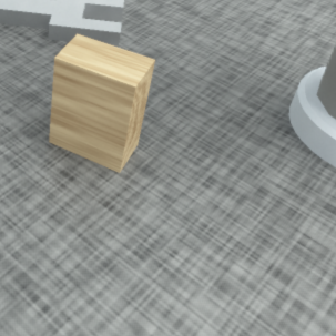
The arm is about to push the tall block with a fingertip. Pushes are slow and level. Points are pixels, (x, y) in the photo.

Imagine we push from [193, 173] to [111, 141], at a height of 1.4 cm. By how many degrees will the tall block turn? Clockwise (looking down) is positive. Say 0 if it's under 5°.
8
